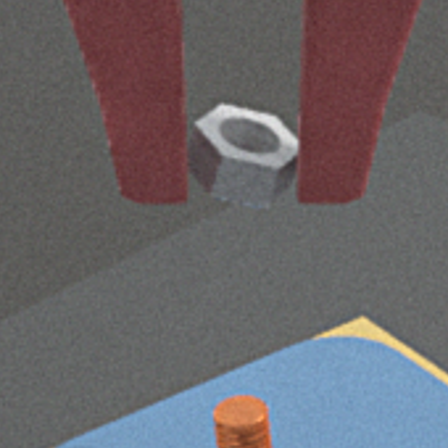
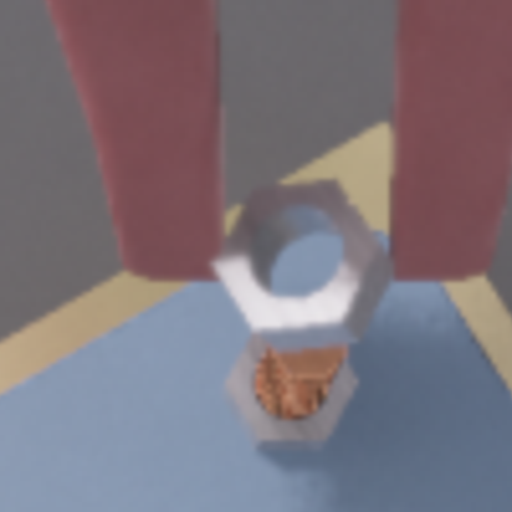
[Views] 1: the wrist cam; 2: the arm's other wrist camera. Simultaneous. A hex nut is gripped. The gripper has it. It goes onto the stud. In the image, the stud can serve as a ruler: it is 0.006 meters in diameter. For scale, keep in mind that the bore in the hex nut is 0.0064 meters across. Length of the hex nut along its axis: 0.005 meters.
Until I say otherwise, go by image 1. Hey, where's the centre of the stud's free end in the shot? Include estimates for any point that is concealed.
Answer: [240, 409]

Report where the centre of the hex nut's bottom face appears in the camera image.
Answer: [235, 177]

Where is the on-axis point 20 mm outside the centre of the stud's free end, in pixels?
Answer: [221, 245]

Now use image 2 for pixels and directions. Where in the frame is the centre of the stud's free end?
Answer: [310, 342]

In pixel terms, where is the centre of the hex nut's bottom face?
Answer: [317, 279]

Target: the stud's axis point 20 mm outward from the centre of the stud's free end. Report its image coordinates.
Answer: [338, 281]

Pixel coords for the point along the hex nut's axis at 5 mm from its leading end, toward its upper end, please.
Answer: [295, 253]

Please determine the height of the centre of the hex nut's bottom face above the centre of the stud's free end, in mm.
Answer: 26.7 mm

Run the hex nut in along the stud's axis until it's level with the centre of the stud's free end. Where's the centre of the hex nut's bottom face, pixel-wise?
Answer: [282, 361]

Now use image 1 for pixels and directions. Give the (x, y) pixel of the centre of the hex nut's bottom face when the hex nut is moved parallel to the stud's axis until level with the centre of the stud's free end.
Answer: [259, 400]

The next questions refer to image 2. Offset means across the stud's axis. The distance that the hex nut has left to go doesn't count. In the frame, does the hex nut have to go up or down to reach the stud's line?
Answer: It has to go up in the frame.

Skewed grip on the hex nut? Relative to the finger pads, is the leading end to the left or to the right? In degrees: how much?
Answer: Right, 16°

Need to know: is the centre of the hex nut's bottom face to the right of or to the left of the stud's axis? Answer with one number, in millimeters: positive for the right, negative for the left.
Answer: -2.1

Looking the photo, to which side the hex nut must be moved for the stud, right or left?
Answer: Right

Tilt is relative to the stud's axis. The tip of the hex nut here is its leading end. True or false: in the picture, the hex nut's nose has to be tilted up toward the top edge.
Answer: True

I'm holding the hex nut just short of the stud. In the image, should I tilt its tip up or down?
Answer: Up

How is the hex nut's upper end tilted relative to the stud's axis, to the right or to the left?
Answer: Left

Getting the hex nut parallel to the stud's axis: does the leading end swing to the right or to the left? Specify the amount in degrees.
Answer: Left, 21°

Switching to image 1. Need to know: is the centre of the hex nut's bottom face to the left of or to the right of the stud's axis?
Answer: Right

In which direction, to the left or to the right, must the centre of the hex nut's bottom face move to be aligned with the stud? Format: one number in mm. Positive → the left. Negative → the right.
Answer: 2.2

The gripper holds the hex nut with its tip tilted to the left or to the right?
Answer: The tip is tilted to the left.
